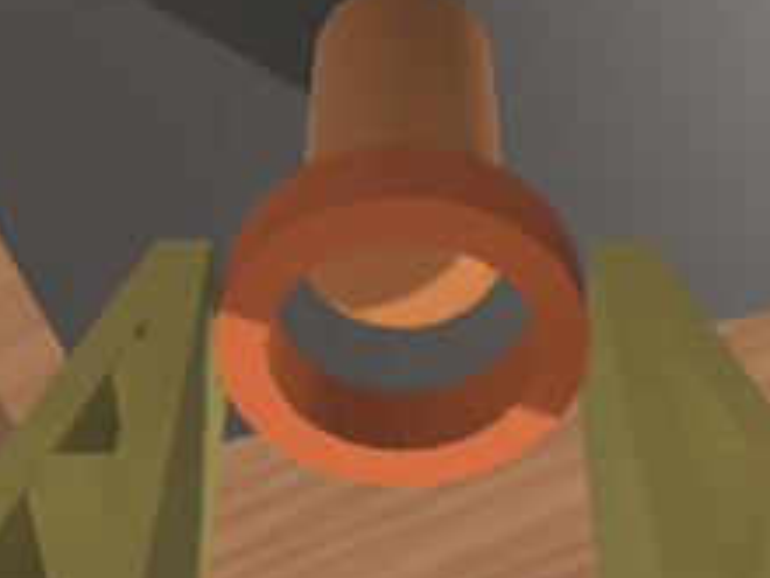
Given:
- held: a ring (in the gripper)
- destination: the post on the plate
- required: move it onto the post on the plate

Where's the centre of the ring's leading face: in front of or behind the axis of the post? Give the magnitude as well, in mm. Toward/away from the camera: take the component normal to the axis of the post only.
In front, 4 mm
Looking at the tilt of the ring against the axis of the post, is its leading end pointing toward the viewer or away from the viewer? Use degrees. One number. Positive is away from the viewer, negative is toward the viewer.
-3
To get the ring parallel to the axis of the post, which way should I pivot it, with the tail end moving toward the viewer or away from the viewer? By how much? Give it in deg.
Toward, 3 degrees
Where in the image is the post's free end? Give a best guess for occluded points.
(402, 252)
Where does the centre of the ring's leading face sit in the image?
(402, 294)
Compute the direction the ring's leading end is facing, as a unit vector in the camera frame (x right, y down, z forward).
[0.00, -0.65, 0.76]
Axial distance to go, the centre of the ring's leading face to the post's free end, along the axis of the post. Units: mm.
11 mm
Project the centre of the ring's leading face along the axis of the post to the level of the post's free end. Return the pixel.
(402, 218)
